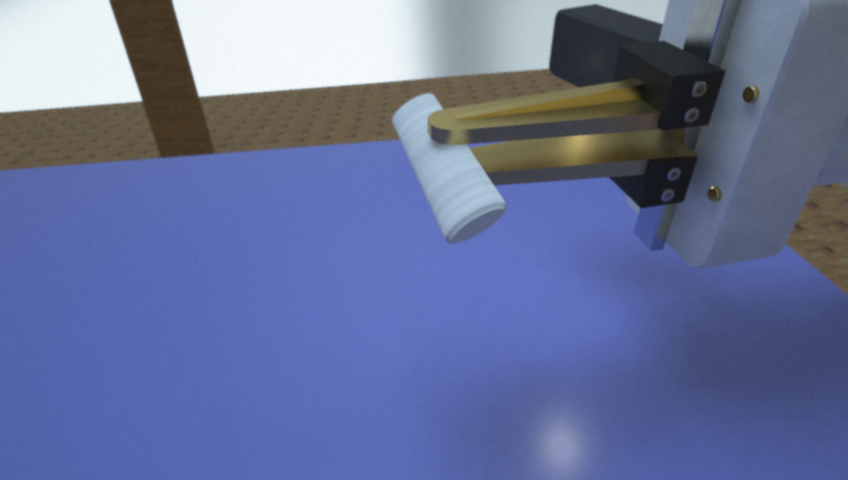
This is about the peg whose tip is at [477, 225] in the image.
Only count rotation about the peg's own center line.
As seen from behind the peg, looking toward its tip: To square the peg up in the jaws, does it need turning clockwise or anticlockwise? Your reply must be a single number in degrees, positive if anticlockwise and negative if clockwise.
29.5
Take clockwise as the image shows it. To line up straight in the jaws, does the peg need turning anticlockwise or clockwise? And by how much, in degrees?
29.5° clockwise
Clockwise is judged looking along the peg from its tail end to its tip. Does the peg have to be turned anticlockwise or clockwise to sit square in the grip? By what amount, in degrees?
29.5° anticlockwise
